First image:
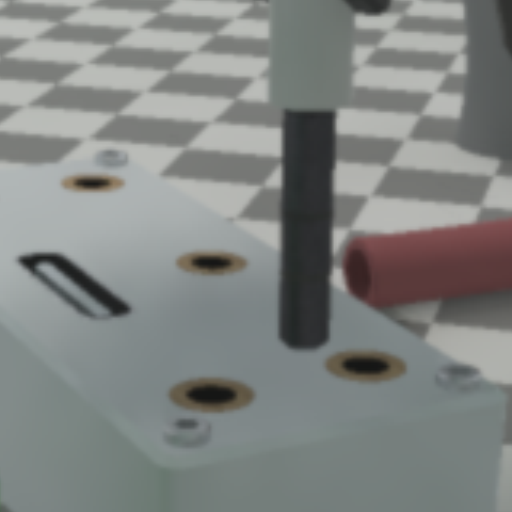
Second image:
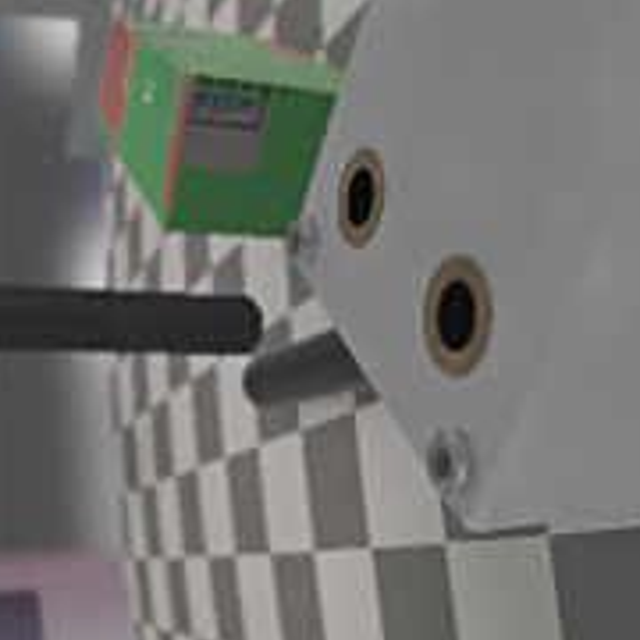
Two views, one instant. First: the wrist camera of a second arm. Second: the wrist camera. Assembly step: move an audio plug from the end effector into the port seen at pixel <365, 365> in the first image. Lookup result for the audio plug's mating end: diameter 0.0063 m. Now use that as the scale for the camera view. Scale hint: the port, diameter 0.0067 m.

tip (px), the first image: (303, 345)
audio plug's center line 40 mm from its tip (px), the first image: (312, 14)
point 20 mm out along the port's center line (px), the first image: (372, 224)
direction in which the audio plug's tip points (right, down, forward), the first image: [-0.02, 0.92, 0.39]
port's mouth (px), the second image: (456, 315)
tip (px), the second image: (255, 326)
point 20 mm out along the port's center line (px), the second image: (247, 310)
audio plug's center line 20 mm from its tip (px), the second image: (70, 319)
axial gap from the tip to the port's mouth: 10.8 mm
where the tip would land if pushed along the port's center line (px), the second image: (345, 327)
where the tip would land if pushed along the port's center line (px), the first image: (300, 425)
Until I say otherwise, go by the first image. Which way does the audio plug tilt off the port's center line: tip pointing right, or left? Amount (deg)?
right, 1°
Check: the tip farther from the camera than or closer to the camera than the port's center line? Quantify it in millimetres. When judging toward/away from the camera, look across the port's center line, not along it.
closer, 20.5 mm
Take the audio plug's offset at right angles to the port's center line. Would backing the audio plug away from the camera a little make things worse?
No
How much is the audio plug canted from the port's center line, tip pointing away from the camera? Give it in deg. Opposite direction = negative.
-2
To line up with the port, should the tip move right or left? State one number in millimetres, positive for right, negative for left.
8.1
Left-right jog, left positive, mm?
-8.1 mm
